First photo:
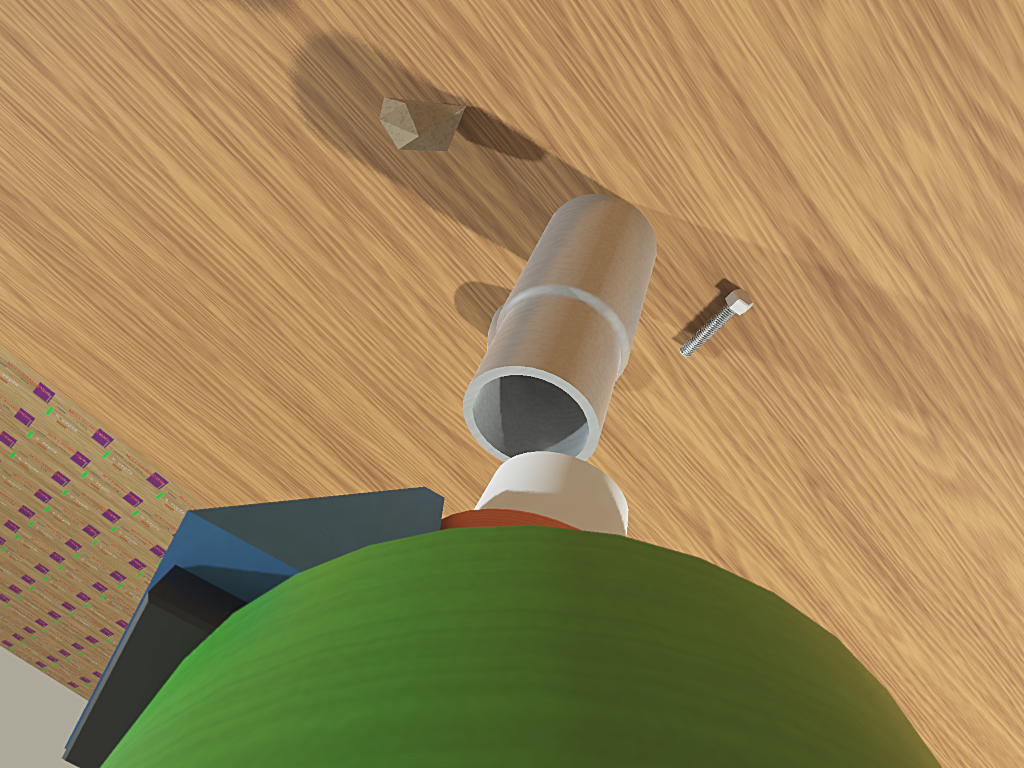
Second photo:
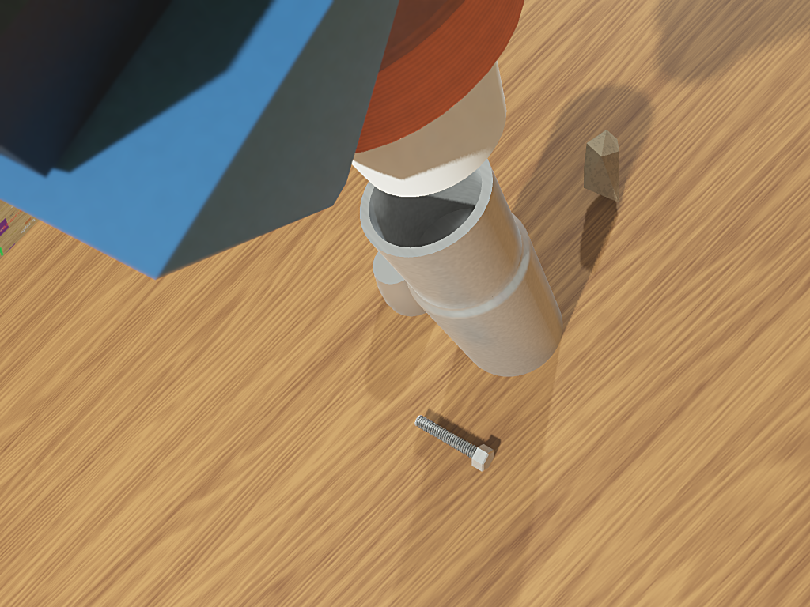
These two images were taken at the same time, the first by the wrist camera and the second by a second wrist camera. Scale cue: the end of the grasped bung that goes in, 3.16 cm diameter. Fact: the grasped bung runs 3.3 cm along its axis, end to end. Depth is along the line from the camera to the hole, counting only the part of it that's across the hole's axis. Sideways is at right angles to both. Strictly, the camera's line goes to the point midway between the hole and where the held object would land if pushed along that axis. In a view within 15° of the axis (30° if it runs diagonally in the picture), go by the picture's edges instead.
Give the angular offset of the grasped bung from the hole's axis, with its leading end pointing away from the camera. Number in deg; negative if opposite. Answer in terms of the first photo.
0
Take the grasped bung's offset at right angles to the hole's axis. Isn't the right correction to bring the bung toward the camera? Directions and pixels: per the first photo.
No
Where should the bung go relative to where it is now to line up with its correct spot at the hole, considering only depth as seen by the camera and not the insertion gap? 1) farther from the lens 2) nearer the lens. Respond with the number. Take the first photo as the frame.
1
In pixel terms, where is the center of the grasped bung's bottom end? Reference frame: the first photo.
(558, 502)
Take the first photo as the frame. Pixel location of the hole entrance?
(529, 422)
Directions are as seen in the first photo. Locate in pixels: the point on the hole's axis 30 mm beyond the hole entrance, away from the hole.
(495, 507)
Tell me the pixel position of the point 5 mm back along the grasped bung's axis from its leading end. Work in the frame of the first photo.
(552, 520)
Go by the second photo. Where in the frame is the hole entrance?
(423, 194)
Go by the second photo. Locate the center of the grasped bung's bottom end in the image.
(429, 130)
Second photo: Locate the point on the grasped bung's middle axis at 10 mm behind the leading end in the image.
(407, 90)
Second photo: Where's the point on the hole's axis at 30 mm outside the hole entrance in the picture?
(372, 116)
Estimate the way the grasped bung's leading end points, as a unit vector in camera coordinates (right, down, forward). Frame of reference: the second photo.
[0.40, 0.40, 0.83]
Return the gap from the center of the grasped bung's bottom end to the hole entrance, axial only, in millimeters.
38.4
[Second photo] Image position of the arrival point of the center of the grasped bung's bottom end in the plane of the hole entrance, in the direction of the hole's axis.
(487, 236)
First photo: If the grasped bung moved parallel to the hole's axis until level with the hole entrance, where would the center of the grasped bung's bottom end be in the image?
(595, 384)
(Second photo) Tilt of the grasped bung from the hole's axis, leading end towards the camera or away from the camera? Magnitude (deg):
0 degrees
